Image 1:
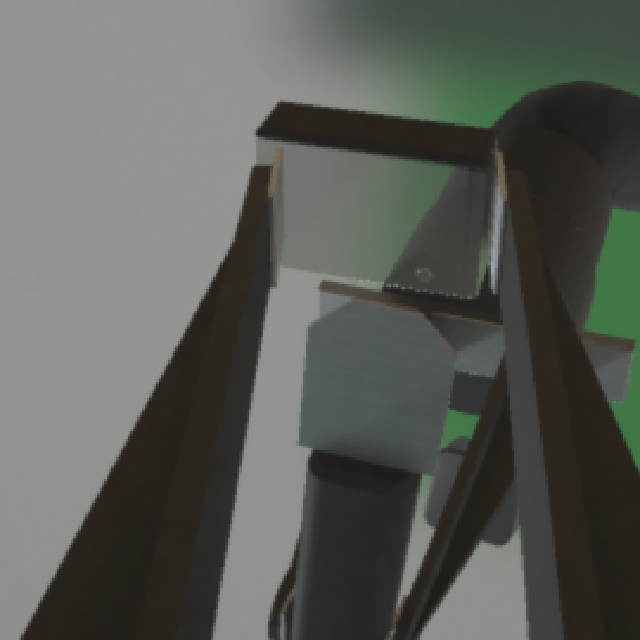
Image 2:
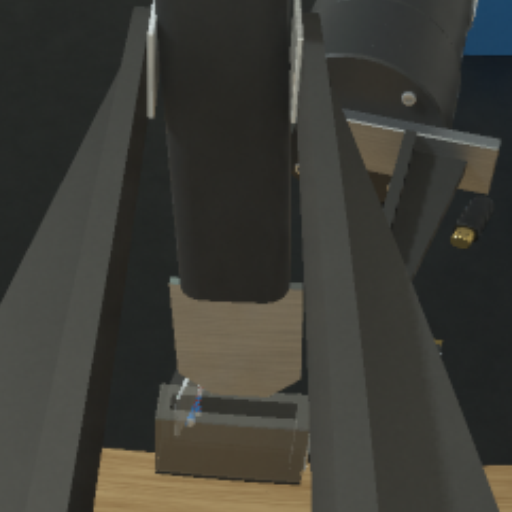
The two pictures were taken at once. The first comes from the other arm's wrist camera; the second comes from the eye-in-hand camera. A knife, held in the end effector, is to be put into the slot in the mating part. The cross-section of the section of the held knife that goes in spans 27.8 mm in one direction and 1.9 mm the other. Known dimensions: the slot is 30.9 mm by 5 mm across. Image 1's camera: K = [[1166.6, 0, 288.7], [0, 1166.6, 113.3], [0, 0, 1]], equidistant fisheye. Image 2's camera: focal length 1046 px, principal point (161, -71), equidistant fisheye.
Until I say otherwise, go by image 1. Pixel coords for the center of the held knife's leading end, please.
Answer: (386, 306)

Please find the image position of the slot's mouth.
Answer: (374, 264)

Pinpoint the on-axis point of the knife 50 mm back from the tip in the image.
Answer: (360, 499)

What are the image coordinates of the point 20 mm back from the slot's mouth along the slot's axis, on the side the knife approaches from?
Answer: (371, 357)

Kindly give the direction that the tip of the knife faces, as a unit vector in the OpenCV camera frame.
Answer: [0.06, -0.88, -0.47]

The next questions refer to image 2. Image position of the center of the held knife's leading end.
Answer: (240, 394)

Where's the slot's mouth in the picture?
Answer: (234, 406)

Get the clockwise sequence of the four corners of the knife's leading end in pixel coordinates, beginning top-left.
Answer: (213, 391), (268, 393), (267, 397), (212, 394)

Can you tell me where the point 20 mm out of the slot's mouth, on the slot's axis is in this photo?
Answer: (238, 355)

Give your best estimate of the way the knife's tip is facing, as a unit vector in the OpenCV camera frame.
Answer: [0.07, 0.89, 0.45]

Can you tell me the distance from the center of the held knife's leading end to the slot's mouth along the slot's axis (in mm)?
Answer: 12.3 mm

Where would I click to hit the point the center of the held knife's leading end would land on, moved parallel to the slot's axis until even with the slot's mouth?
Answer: (237, 424)

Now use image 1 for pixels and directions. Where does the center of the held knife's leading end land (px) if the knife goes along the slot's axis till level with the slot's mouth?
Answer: (389, 249)

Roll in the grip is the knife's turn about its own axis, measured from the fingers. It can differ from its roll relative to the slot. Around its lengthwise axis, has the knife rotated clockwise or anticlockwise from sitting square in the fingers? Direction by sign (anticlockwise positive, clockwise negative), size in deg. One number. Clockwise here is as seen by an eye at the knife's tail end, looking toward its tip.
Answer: -5

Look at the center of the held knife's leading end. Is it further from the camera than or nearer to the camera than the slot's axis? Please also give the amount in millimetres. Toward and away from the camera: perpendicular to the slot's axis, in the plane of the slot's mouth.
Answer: further, 5.0 mm

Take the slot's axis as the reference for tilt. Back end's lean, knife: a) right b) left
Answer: b

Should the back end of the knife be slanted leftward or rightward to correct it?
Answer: It should be slanted rightward.

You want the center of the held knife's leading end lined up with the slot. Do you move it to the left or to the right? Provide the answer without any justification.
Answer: left

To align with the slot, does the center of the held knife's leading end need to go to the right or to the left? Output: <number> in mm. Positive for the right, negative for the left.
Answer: -2.5

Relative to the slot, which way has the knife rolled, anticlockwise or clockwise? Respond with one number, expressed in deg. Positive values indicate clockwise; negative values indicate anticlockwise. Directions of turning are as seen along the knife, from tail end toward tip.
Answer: 1
